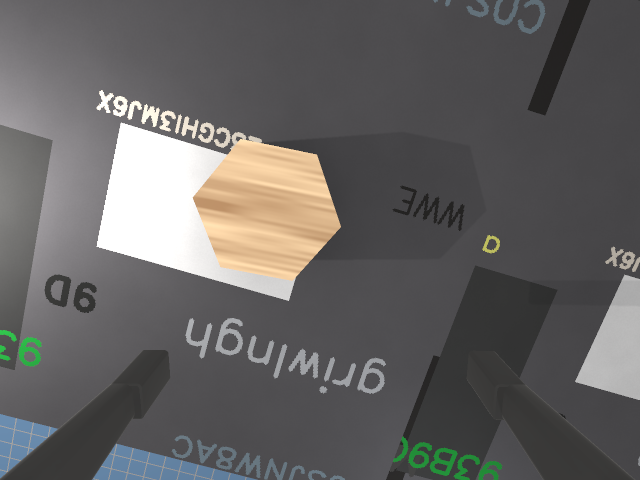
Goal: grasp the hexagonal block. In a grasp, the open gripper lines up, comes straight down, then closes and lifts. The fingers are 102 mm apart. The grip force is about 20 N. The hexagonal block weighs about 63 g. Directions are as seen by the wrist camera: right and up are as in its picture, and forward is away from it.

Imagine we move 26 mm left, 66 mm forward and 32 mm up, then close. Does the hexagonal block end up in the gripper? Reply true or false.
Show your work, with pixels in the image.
Open fingertips: (167, 261) and (367, 261)
Their height above the table: 12 mm
Way in: clear.
The fingers overlap it by 26 mm from their tips.
They only catch its edge, so the first finger pushes it aside.
Answer: false

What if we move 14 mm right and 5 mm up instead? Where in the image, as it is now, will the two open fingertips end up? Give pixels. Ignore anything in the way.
(209, 349) and (506, 349)

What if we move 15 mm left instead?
(127, 364) and (424, 365)

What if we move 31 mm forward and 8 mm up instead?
(197, 323) and (439, 324)

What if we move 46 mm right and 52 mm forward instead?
(307, 330) and (523, 330)

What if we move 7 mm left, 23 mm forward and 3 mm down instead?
(175, 352) and (428, 353)

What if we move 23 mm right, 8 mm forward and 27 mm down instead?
(240, 433) and (520, 433)
